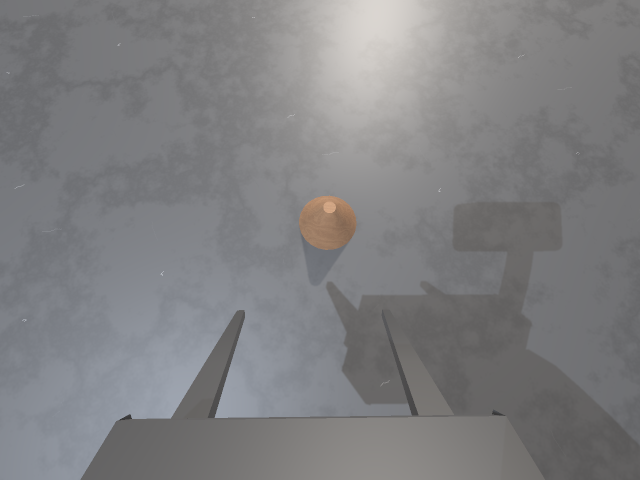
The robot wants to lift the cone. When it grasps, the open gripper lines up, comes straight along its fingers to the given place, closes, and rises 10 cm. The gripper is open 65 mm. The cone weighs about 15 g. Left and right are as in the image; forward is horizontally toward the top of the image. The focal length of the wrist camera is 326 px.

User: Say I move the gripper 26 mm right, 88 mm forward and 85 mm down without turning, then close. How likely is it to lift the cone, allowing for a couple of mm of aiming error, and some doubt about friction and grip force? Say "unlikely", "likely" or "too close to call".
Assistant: too close to call

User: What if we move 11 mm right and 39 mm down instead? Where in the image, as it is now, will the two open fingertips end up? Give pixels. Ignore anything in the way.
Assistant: [276, 317] and [386, 317]

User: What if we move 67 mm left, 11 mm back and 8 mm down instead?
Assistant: [105, 337] and [241, 336]

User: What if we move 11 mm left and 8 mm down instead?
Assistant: [226, 314] and [357, 313]

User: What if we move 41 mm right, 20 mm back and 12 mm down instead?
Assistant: [331, 355] and [461, 354]

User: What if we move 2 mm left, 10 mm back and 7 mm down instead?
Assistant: [242, 334] and [376, 333]

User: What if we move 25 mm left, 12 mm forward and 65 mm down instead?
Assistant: [227, 302] and [324, 301]

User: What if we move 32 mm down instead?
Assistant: [256, 317] and [370, 316]
